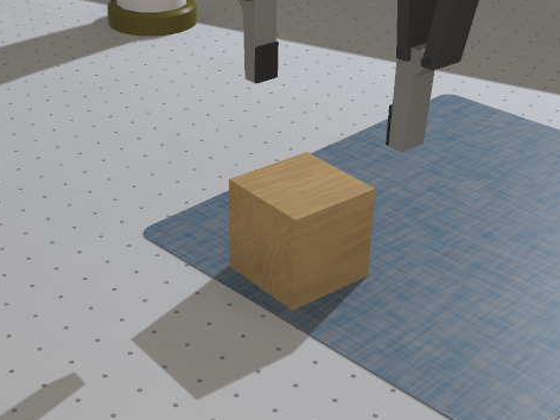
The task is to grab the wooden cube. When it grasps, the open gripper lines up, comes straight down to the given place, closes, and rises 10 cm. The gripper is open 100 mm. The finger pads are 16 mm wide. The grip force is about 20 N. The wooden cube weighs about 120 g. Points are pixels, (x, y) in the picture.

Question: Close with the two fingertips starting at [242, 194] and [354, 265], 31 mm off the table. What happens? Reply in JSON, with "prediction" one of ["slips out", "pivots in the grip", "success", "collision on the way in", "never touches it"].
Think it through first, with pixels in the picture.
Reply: Way in: clear.
The fingers overlap it by 28 mm from their tips.
Width at the pads: 58 mm
Once gripped, the pads press on it head-on.
Weight: about 120 g
Center of mass: [299, 228], 4 mm horizontally from the middle of where it's gripped
The pads can hold that.
Answer: {"prediction": "success"}
